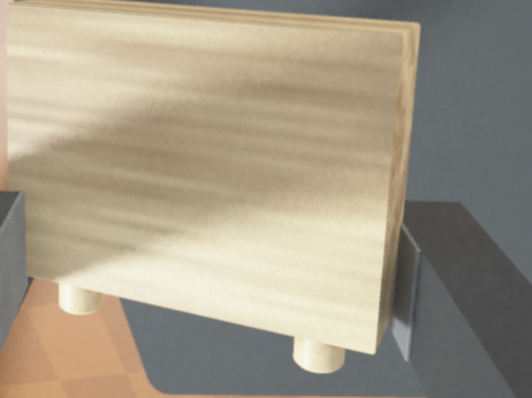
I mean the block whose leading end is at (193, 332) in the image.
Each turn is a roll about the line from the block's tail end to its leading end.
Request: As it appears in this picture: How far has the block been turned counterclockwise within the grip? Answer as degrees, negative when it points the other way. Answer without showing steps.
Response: -23

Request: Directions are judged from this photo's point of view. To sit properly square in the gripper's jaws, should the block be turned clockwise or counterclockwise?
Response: Counterclockwise
